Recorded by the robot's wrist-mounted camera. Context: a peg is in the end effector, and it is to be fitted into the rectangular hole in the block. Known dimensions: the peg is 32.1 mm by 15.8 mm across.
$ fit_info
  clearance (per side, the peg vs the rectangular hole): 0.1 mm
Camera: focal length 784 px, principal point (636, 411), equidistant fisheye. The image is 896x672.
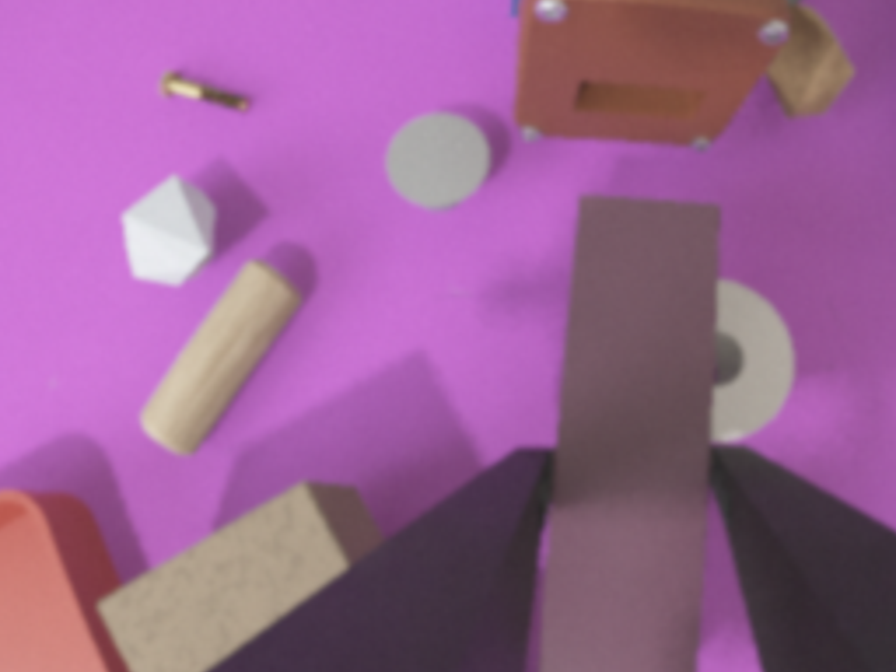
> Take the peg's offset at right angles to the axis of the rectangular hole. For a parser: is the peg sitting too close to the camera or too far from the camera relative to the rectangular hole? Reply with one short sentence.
It is too close to the camera.
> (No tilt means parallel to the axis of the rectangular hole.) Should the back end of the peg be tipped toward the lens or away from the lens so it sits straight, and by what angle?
Away from the lens, 5°
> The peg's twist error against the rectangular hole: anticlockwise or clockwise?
The twist error is anticlockwise.
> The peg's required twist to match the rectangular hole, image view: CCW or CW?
CW
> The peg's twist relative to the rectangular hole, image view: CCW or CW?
CCW
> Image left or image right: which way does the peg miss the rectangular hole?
Image right
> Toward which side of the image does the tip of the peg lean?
Right
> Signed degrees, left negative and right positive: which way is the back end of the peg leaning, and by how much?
-5°
